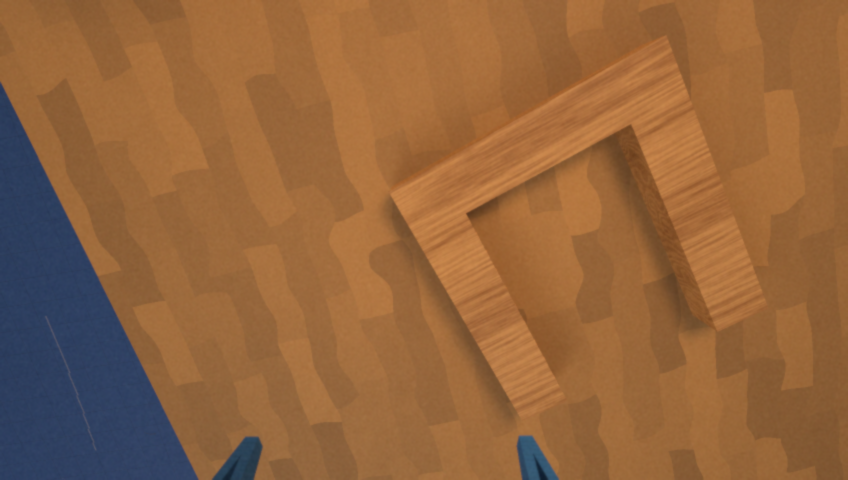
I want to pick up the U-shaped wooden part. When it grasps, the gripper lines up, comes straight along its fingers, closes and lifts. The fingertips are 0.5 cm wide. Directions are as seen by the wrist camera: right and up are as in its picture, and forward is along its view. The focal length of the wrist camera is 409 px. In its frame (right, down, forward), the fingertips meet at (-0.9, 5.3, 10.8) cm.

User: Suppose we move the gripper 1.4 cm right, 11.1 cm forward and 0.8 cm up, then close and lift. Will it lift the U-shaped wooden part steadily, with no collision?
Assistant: No

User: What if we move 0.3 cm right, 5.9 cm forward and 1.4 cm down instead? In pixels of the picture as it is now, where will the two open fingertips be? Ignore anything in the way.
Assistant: (326, 404) and (492, 403)

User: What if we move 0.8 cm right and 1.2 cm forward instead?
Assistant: (303, 421) and (535, 420)
